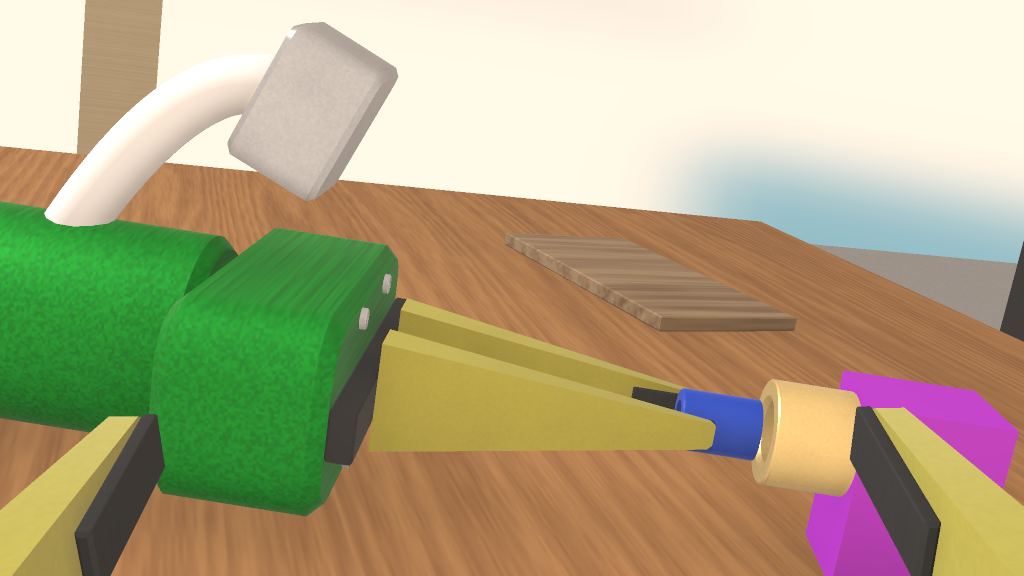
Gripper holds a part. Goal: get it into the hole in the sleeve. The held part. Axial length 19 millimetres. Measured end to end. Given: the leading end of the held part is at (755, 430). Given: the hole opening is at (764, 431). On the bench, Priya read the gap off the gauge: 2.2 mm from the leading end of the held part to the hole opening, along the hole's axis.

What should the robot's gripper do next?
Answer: It's lined up and straight, so guide it straight in.
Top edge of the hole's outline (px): (768, 400)
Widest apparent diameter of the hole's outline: 62 px
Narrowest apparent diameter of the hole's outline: 14 px
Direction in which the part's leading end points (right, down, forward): [0.99, 0.16, -0.01]
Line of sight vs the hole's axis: 77.0 deg
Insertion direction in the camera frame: [0.99, 0.16, -0.01]
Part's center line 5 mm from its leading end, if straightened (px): (735, 427)
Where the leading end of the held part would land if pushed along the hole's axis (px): (764, 431)
